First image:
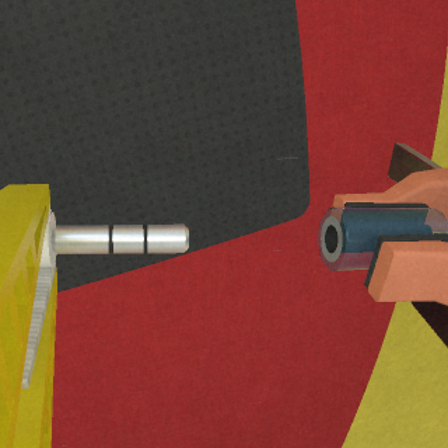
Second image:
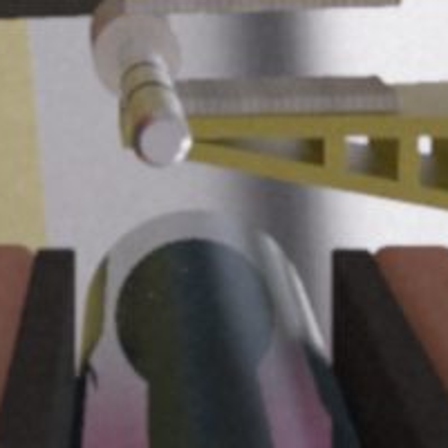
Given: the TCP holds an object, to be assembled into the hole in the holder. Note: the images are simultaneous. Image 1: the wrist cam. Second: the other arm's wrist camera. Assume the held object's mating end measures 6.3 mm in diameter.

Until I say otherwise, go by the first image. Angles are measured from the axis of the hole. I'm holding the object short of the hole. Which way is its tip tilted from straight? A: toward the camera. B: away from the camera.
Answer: A
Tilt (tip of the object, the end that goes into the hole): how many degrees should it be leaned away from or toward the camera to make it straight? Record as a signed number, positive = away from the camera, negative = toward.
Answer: 5°
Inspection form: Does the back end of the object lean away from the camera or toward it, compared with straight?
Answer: The back end leans 5° away from the camera.
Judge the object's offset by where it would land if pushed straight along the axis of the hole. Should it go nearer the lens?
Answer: Yes
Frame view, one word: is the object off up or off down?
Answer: up
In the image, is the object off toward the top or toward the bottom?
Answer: Top
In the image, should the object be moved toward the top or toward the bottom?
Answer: Bottom
